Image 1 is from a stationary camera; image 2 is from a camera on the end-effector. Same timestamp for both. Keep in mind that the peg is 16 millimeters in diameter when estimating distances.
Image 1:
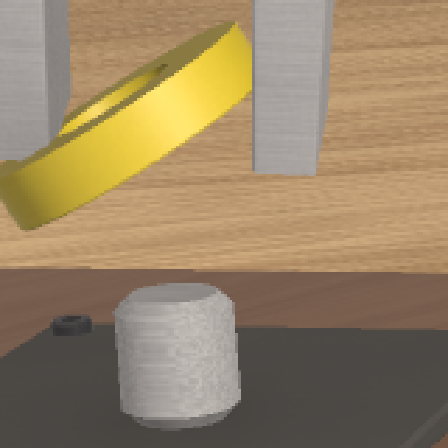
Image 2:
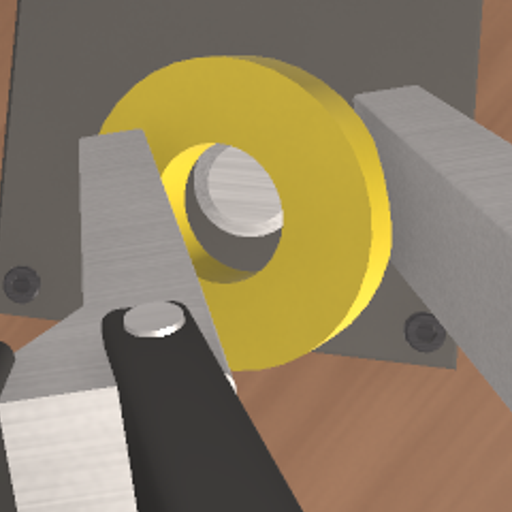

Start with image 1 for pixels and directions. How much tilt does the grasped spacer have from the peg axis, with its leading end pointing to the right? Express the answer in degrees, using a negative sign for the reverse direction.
28
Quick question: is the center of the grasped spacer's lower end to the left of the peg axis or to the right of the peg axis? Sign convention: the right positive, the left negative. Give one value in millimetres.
-2
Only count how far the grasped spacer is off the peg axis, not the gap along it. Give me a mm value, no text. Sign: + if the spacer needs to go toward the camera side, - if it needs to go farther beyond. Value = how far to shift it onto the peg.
-1
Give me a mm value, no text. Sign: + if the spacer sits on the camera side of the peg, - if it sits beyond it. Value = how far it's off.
1
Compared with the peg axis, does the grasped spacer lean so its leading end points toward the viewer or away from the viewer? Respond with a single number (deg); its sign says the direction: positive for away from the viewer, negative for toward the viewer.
-4
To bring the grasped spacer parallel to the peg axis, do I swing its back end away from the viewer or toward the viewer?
toward
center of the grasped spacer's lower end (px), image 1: (144, 150)
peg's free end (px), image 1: (172, 293)
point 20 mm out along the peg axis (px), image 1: (160, 146)
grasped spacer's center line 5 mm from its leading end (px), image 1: (123, 118)
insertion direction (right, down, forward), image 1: [0.06, 0.97, 0.23]
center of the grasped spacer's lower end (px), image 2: (244, 204)
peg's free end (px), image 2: (249, 183)
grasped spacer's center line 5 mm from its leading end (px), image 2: (226, 209)
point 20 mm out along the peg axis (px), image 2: (257, 190)
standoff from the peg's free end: 20 mm
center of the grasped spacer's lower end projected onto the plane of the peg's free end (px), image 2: (237, 196)
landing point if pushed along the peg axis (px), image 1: (156, 296)
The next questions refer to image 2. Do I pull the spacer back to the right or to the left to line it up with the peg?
right
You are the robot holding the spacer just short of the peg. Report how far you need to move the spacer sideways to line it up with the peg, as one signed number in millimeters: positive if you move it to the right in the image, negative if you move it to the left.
+2 mm
